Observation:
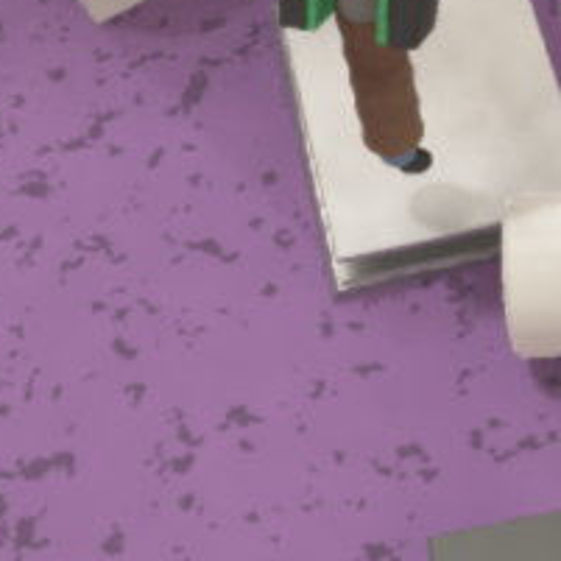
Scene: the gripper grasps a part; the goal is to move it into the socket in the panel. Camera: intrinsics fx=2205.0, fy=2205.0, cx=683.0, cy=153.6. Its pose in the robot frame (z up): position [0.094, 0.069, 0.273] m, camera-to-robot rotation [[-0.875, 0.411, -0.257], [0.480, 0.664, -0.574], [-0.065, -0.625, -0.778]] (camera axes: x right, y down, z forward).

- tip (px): (397,153)
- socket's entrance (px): (414,160)
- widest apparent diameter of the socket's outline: 36 px
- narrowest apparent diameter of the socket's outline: 27 px
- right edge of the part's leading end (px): (415,150)
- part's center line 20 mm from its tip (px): (381,76)
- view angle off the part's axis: 35°
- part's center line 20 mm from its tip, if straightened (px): (384,65)
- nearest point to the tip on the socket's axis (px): (408,119)
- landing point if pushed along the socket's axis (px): (403,194)
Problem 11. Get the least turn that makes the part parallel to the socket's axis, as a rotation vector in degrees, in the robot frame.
[5, -3, 0]
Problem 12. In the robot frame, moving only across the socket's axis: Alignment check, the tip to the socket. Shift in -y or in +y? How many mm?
5.5 mm -y
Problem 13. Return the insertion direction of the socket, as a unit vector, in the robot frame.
[0.07, -0.02, -1.00]
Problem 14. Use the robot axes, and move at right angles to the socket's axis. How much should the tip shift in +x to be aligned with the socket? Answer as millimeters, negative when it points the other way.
-4.3
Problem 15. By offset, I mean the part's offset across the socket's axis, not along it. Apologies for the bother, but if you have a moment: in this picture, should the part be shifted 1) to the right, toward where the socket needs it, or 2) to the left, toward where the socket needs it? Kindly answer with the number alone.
1
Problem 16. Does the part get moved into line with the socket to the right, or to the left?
right
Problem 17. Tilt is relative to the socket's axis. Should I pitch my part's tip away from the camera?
No.
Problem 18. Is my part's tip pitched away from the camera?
Yes.
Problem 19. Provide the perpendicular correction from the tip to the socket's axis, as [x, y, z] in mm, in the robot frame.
[-4.3, -5.5, -0.2]
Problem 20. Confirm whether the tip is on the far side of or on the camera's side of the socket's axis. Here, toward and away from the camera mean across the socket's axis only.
camera's side
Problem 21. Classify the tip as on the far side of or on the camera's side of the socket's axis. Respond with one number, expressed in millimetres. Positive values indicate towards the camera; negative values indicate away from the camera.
6.5
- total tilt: 6°
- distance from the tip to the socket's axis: 6.9 mm
